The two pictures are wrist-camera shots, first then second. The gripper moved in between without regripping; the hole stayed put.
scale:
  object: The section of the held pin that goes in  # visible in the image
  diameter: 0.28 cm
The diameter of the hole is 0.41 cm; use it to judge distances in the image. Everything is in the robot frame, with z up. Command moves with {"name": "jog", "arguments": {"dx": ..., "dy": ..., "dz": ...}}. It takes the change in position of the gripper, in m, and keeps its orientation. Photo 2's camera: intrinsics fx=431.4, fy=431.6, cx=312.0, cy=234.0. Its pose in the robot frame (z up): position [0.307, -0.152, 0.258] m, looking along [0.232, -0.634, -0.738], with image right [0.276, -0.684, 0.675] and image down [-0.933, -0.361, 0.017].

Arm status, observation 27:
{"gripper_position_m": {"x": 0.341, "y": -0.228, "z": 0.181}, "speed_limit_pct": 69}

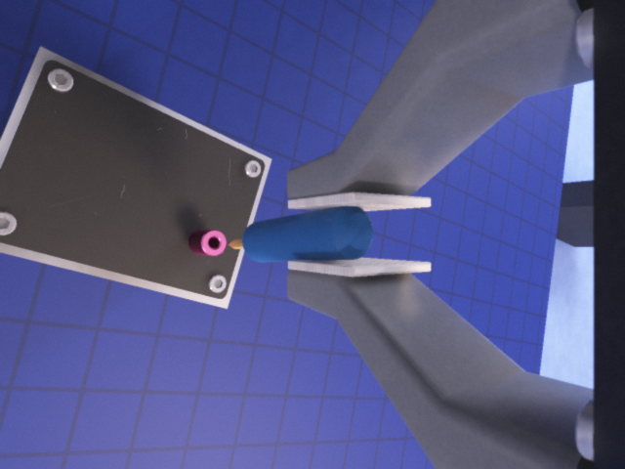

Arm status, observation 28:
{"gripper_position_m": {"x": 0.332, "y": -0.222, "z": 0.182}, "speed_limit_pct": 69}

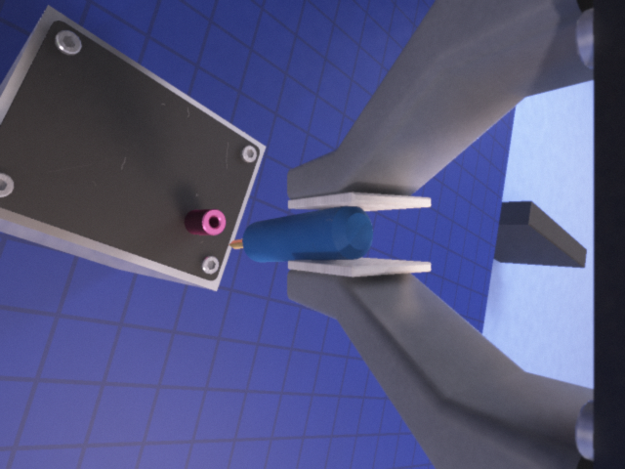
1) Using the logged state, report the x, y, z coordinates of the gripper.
{"x": 0.332, "y": -0.222, "z": 0.182}
